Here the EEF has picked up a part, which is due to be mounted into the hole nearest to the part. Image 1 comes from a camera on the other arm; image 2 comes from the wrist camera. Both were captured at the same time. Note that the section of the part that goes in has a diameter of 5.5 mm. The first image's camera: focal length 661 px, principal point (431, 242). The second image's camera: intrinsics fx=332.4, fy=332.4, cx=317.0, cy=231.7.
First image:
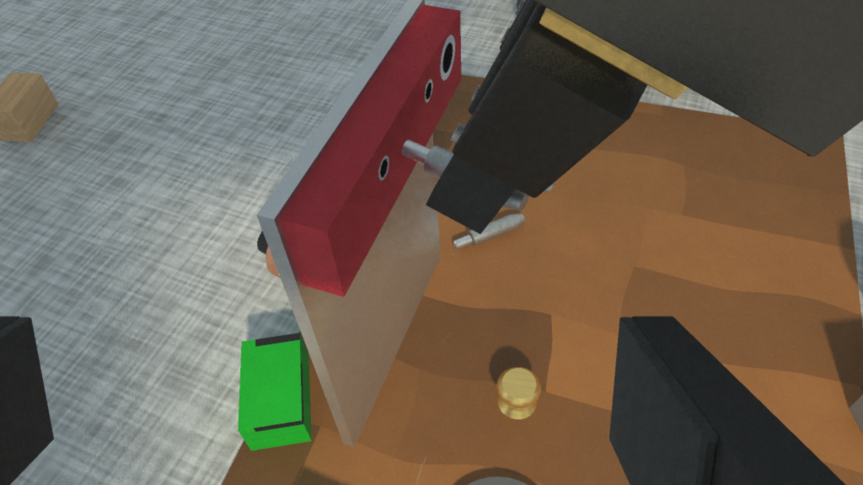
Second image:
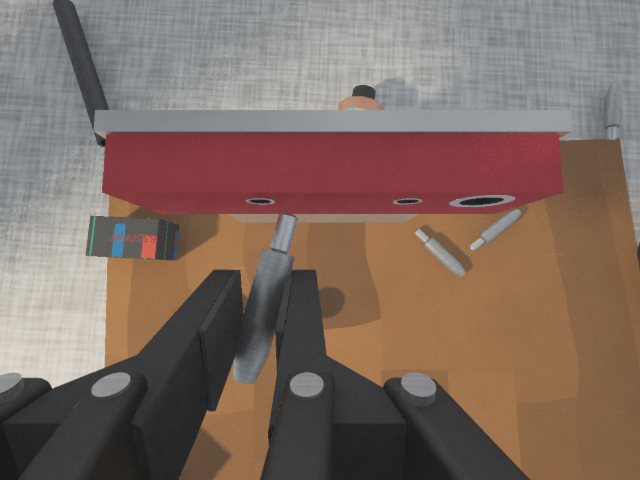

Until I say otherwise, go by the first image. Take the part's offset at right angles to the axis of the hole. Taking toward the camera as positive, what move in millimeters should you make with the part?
3.7 mm
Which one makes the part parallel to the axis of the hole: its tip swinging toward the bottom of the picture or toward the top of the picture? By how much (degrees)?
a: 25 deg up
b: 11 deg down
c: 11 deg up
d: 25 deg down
b
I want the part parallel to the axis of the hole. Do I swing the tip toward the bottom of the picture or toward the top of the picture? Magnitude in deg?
Down, 11 deg
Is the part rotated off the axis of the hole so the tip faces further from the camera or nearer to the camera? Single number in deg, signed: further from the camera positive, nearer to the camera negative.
10
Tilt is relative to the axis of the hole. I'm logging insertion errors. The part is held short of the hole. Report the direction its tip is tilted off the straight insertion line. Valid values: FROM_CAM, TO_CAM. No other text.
FROM_CAM
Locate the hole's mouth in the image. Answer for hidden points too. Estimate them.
(383, 168)
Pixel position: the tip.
(404, 146)
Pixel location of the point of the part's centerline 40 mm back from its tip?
(509, 194)
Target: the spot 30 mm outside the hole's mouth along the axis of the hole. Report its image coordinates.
(471, 188)
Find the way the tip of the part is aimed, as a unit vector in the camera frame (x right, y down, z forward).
[-0.82, -0.43, 0.39]
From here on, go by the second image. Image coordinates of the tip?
(289, 214)
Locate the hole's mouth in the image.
(260, 201)
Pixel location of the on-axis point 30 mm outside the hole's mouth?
(258, 308)
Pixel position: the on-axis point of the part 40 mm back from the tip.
(249, 359)
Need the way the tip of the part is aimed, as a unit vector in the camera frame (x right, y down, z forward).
[0.25, -0.96, 0.10]
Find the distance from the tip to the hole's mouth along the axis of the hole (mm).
4.2 mm
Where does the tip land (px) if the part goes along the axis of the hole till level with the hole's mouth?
(289, 199)
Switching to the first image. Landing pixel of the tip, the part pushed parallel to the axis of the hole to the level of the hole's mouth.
(392, 144)
